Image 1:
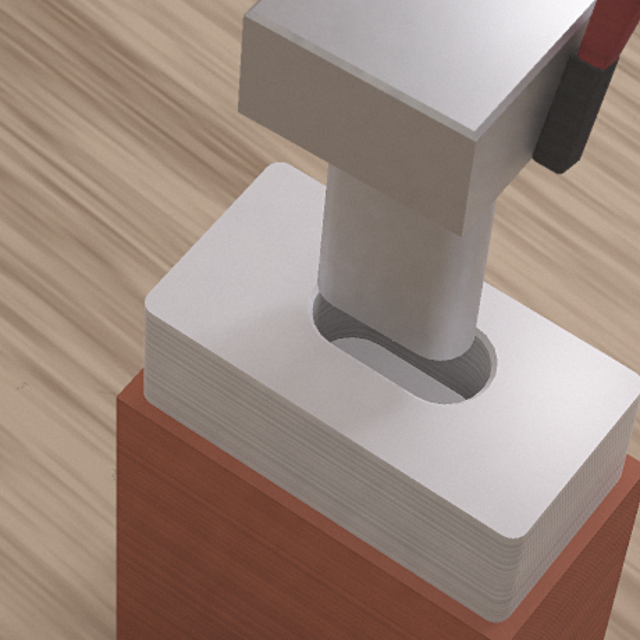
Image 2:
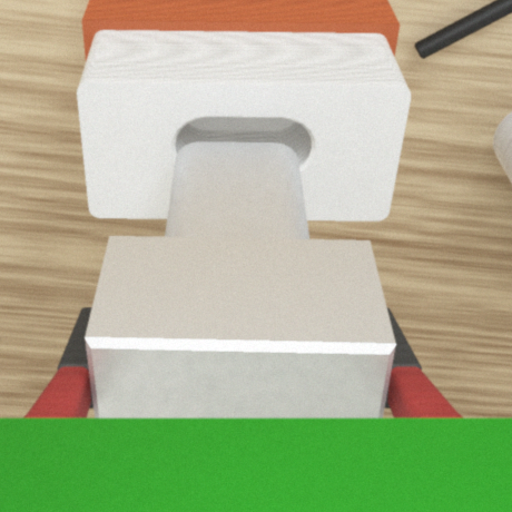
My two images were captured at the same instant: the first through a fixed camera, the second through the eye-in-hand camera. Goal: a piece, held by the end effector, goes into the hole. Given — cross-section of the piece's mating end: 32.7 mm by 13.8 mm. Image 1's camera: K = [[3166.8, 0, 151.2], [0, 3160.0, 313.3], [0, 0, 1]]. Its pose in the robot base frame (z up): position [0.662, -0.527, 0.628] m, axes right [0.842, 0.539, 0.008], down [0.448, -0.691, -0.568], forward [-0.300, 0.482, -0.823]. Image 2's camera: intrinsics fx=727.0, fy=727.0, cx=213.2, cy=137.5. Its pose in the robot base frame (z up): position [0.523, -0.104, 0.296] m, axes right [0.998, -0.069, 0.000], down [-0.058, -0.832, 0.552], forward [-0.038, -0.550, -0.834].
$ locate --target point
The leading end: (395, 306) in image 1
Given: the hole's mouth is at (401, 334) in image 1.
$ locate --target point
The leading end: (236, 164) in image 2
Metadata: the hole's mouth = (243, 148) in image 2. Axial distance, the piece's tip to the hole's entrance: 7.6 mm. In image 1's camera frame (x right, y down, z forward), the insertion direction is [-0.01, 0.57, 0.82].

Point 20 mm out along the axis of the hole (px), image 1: (409, 273)
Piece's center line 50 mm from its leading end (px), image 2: (236, 297)
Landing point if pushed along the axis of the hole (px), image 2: (236, 148)
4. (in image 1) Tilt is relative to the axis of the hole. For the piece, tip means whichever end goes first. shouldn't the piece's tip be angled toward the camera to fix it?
no
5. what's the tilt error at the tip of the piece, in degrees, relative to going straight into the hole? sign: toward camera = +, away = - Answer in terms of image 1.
+3°
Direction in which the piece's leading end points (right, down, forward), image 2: [0.03, -0.51, 0.86]
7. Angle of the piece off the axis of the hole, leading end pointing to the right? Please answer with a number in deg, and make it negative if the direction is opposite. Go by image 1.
0
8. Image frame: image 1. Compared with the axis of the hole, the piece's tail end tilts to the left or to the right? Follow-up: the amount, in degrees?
0°
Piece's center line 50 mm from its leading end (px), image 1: (418, 130)
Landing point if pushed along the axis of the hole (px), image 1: (392, 329)
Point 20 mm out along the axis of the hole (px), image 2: (246, 193)
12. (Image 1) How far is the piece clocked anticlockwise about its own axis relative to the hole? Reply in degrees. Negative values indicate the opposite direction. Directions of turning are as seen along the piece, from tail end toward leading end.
1
